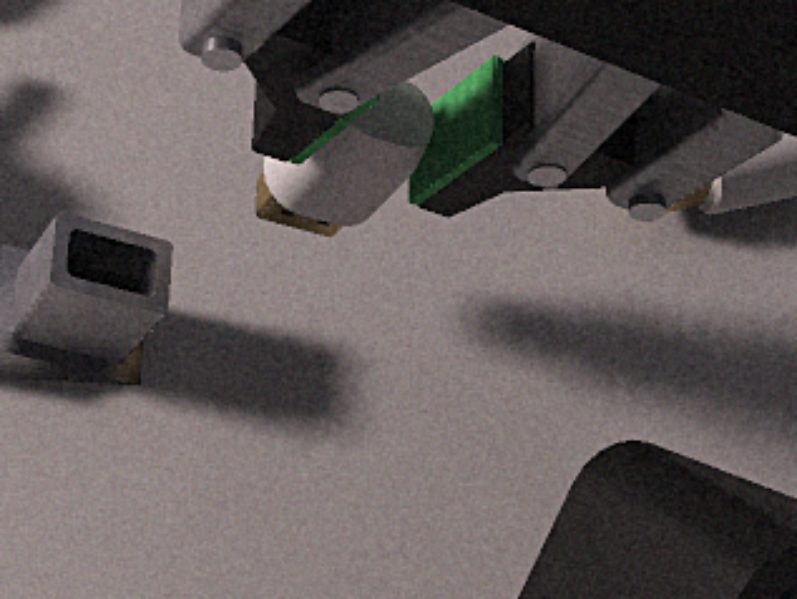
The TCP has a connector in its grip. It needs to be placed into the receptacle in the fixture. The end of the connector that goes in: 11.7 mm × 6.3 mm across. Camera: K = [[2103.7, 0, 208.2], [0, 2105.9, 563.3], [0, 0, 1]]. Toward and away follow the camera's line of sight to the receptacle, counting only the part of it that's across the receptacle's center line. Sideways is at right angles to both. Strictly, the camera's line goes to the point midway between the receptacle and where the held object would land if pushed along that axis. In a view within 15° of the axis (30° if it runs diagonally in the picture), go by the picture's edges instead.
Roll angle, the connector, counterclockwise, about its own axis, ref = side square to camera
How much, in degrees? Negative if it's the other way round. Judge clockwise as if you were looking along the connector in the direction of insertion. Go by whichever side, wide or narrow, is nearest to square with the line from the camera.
34.2
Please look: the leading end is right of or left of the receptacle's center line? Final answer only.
right
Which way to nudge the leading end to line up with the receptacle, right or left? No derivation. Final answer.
left
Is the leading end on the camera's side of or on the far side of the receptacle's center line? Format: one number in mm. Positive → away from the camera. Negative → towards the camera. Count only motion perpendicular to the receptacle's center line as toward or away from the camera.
21.0
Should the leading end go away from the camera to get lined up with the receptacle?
no
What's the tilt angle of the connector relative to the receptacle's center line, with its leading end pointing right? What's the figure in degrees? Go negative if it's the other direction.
0.0
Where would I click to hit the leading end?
(295, 208)
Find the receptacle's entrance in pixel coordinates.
(112, 262)
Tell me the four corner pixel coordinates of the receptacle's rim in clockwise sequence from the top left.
(70, 227), (158, 251), (155, 298), (65, 274)
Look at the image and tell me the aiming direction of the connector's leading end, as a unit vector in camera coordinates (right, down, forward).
[-0.40, 0.33, 0.86]
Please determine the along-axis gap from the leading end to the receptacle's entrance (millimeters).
6.9 mm
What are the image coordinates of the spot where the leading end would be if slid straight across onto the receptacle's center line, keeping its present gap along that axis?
(132, 238)
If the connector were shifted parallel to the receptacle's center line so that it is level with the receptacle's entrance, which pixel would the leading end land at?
(273, 232)
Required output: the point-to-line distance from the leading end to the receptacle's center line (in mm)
24.9 mm
